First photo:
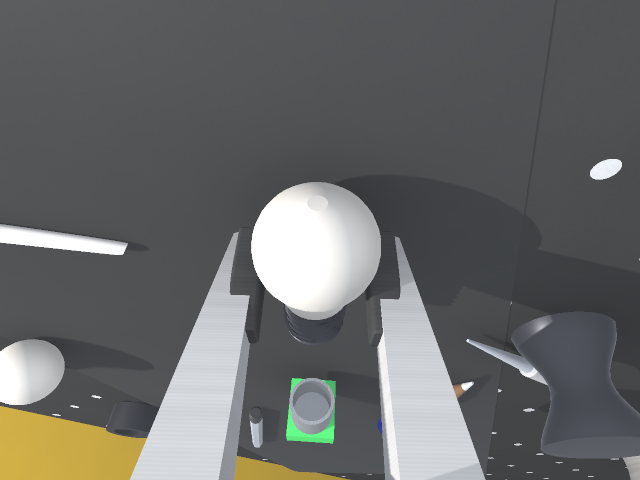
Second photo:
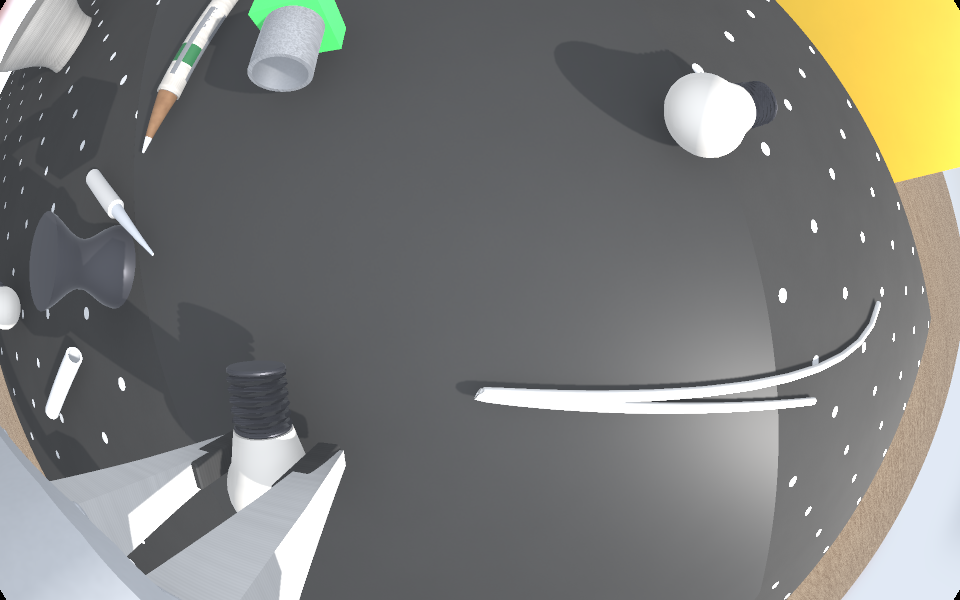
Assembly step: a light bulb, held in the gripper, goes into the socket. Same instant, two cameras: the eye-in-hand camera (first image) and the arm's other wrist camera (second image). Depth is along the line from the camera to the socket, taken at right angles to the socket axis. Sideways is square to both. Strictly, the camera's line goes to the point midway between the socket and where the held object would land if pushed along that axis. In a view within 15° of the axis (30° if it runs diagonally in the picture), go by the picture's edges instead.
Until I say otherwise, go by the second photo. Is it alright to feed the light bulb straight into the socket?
Yes. It's lined up and straight, so push it straight in.
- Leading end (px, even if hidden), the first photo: (314, 319)
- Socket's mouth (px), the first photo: (311, 400)
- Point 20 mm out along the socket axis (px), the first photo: (312, 386)
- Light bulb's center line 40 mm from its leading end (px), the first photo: (316, 232)
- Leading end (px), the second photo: (255, 365)
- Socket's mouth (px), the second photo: (280, 74)
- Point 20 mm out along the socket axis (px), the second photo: (266, 133)
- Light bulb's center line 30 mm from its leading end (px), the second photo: (271, 471)
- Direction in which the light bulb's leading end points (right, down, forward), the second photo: [-0.01, -1.00, -0.01]
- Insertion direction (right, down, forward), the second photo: [-0.01, -1.00, -0.01]
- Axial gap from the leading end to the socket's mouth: 0.0812 m
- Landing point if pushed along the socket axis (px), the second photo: (279, 73)
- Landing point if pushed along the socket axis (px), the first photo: (312, 400)
